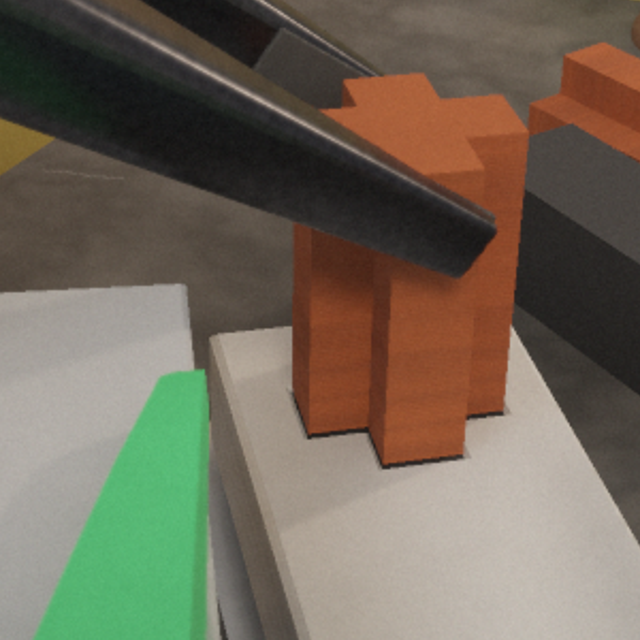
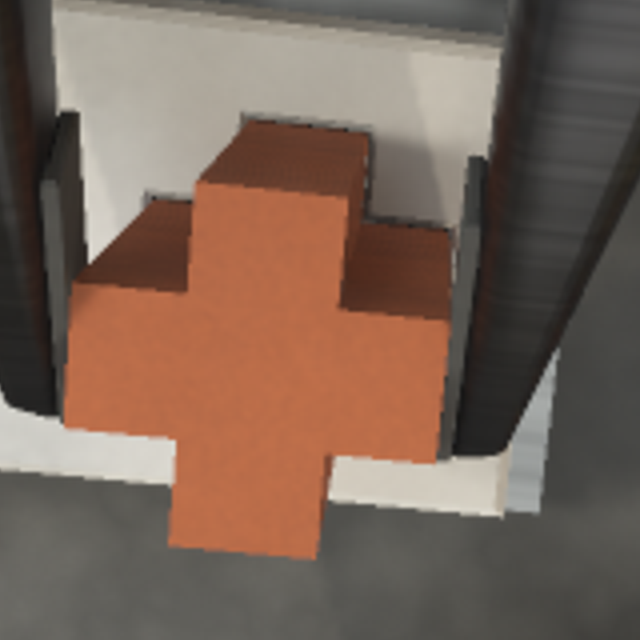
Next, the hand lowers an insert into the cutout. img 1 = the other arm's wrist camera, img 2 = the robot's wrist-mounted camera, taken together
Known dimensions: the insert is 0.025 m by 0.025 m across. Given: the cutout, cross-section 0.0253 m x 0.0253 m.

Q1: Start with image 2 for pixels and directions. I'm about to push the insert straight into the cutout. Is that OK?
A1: Yes. It's lined up and straight, so push it straight in.
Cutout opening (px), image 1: (397, 399)
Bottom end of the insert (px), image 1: (396, 398)
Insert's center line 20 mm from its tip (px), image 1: (403, 263)
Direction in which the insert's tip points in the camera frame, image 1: [-0.01, 0.85, 0.52]
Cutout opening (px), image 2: (295, 273)
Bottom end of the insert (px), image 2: (296, 273)
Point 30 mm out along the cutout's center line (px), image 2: (266, 347)
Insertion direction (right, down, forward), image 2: [-0.06, -0.25, 0.97]
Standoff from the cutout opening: 0 mm
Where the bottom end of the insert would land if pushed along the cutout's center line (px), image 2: (296, 273)
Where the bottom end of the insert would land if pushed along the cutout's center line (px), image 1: (396, 399)
